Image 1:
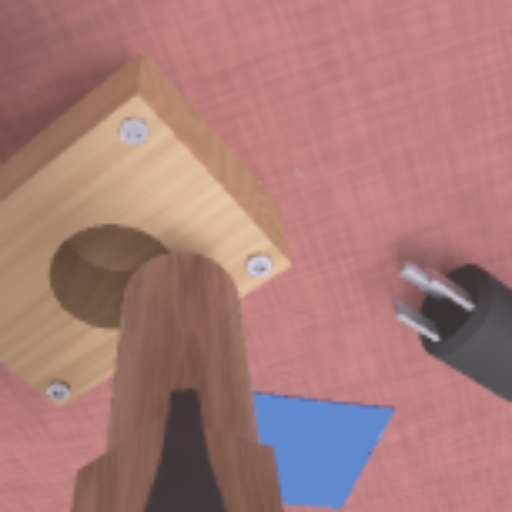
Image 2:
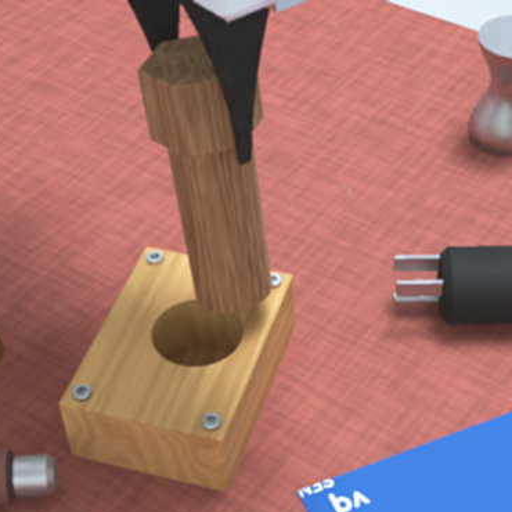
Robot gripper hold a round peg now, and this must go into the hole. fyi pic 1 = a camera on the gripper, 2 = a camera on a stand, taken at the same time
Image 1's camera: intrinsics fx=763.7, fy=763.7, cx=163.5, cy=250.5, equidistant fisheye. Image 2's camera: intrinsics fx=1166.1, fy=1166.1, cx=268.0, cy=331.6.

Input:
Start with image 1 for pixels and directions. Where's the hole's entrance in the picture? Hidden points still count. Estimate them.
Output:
(114, 280)

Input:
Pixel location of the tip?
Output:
(181, 304)

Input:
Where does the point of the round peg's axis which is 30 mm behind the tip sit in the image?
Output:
(182, 385)

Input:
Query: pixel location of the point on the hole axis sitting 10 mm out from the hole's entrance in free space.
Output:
(111, 307)

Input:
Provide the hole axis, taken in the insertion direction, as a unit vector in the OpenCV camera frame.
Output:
[0.02, -0.57, 0.82]

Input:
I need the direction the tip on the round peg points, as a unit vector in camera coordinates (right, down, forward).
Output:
[0.01, -0.44, 0.90]

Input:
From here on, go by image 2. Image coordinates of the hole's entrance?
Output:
(197, 332)

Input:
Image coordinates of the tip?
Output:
(233, 288)

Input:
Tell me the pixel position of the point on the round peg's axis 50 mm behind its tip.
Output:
(212, 156)

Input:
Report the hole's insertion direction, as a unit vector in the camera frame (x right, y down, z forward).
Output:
[0.03, 0.69, 0.73]

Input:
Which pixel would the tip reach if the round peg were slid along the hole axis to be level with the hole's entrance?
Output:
(235, 310)

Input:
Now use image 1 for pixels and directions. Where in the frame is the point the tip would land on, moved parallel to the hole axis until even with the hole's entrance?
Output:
(181, 276)

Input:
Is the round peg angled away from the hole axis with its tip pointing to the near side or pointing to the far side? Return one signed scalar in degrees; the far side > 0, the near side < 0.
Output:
8

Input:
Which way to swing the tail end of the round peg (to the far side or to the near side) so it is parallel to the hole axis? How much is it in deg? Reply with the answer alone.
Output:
far side, 8°

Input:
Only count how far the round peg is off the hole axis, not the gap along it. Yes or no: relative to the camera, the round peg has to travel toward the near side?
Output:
No

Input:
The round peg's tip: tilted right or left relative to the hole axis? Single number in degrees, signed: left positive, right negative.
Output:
0

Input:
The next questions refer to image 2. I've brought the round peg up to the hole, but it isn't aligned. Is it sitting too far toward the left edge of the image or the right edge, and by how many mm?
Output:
The right edge, 13.1 mm

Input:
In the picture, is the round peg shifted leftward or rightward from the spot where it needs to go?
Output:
It's shifted rightward.

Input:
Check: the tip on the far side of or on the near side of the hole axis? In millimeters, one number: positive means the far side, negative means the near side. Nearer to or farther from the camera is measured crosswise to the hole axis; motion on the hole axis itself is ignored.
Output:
8.3

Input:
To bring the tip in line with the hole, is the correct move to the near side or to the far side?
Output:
near side
